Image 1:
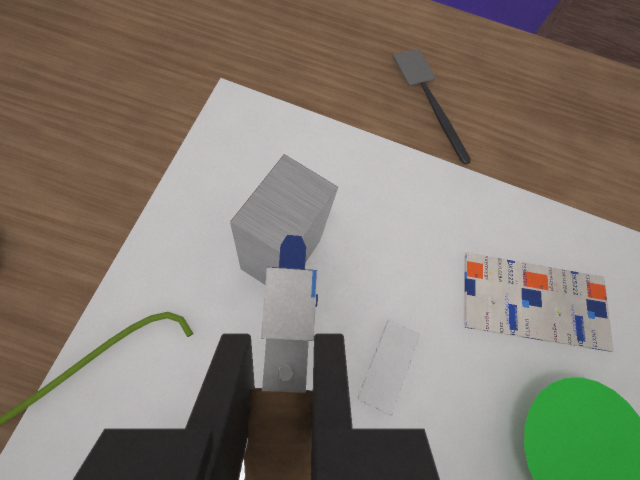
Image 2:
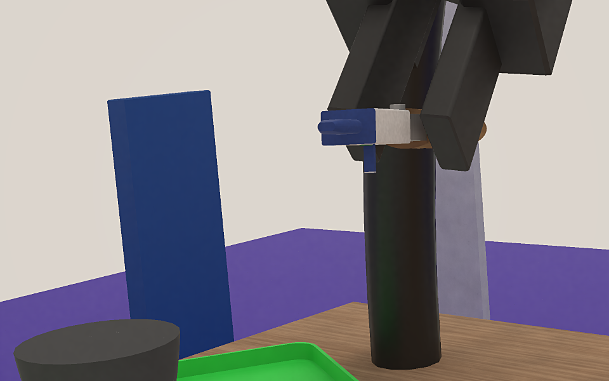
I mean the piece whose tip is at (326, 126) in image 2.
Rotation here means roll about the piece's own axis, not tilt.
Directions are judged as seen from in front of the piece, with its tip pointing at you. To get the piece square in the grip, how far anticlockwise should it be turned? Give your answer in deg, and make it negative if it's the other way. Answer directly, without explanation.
-7
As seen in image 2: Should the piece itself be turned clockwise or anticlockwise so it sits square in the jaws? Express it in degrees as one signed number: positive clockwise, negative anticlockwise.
7
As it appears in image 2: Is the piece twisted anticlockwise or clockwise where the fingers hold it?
anticlockwise
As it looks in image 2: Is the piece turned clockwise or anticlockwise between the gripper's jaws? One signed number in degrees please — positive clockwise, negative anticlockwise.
-7
